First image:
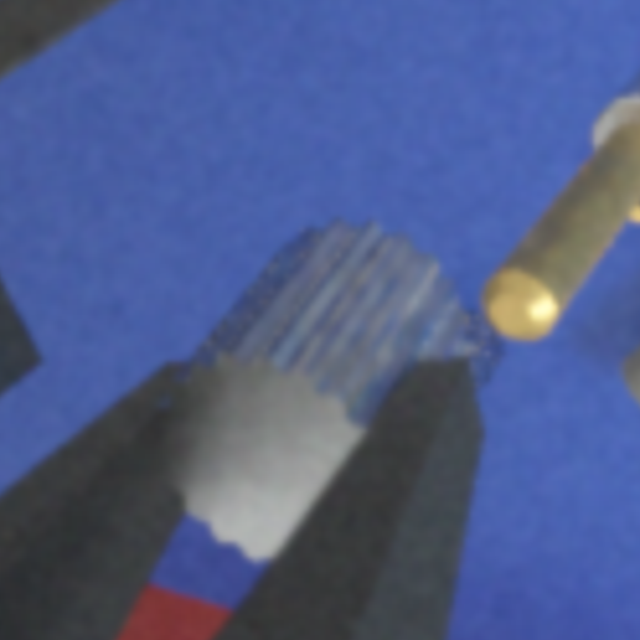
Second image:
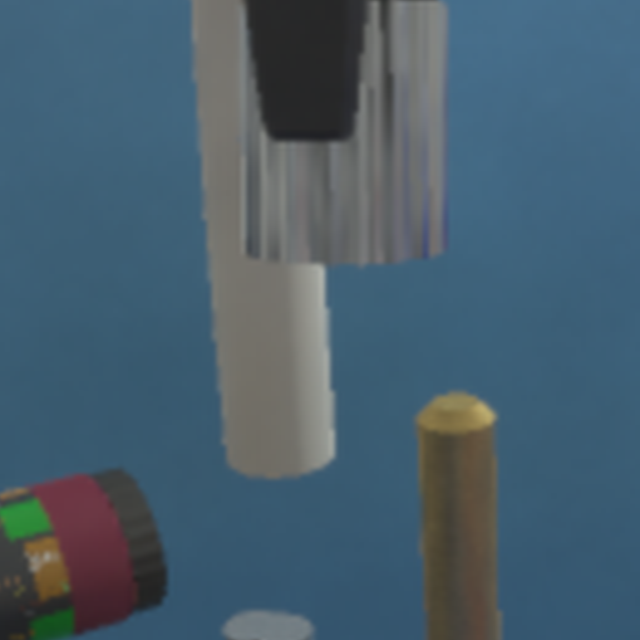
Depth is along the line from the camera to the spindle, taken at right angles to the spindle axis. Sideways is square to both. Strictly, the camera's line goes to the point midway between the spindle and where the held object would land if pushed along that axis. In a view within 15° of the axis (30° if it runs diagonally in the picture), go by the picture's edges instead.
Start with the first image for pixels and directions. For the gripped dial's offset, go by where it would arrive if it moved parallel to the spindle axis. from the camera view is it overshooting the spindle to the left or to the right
to the left
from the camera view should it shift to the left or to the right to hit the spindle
to the right
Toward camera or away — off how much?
2.2 mm toward the camera.
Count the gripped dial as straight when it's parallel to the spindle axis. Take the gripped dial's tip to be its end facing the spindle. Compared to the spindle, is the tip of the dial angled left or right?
Left.
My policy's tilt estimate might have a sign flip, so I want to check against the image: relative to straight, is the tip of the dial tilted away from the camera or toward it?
The tip is tilted away from the camera.
